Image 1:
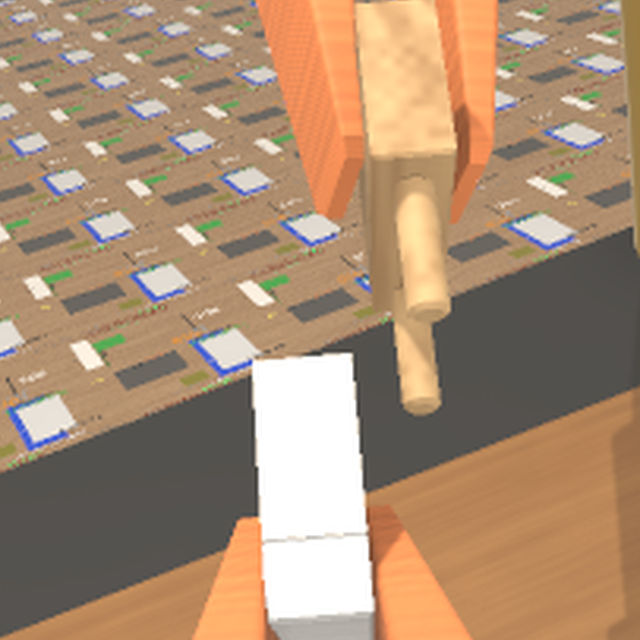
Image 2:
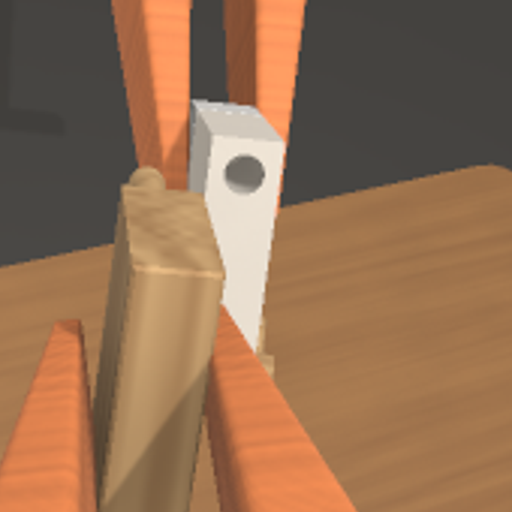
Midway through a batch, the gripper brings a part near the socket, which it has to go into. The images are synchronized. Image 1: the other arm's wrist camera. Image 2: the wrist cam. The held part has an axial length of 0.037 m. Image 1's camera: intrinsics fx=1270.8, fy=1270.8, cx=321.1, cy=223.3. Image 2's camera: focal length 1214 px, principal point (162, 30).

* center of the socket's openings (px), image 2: (231, 268)
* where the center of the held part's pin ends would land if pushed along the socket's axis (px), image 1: (429, 397)
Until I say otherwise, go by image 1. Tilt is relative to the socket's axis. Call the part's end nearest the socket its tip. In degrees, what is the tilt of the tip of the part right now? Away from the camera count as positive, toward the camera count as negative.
-7°
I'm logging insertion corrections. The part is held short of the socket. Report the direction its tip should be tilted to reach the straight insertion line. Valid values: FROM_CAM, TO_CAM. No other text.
FROM_CAM
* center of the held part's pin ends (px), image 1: (425, 366)
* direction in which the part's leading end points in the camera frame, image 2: [-0.08, -0.25, 0.97]
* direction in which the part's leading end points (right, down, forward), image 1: [0.07, 0.86, -0.50]
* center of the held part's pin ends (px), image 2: (133, 275)
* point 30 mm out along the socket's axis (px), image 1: (291, 155)
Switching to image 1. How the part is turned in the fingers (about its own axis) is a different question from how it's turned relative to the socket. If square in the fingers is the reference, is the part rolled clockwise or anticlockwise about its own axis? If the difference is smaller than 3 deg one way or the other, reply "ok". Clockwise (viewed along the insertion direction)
clockwise
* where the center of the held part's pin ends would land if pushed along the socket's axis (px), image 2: (131, 266)
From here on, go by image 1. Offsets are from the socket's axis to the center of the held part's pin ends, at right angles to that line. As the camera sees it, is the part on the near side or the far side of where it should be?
the far side
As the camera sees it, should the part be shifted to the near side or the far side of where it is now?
the near side
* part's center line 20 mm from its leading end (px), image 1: (406, 208)
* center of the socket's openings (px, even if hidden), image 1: (309, 405)
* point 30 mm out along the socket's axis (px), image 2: (273, 362)
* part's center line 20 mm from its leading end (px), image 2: (143, 356)
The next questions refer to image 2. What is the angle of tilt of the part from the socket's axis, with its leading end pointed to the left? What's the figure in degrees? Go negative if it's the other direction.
-3
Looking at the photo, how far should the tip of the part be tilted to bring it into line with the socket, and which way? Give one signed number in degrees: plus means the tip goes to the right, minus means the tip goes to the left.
-3°
